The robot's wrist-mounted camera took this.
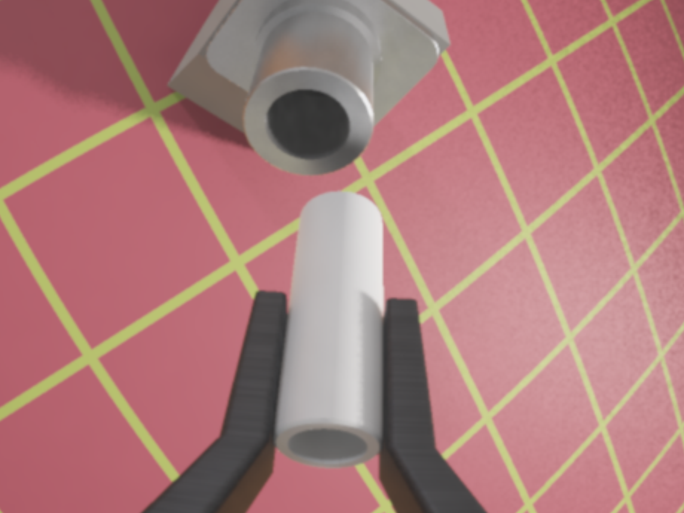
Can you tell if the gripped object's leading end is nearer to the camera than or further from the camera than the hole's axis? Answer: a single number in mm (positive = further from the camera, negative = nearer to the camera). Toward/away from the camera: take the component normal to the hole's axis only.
16
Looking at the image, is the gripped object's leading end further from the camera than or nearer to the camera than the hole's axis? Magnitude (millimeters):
Further, 16 mm
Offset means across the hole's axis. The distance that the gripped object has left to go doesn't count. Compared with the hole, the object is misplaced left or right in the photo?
Right
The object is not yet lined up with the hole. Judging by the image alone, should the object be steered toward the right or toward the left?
Toward the left
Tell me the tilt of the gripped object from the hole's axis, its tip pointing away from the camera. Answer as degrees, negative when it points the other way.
0
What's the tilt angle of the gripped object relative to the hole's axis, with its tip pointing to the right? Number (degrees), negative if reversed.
0
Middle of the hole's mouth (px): (307, 125)
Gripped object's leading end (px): (340, 222)
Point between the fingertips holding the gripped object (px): (335, 320)
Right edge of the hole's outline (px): (350, 129)
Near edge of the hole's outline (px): (309, 89)
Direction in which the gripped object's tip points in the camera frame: [0.05, -0.65, 0.75]
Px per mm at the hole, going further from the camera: 4.0
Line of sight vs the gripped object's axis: 43 deg
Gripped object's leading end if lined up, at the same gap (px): (303, 157)
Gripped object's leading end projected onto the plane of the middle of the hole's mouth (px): (342, 189)
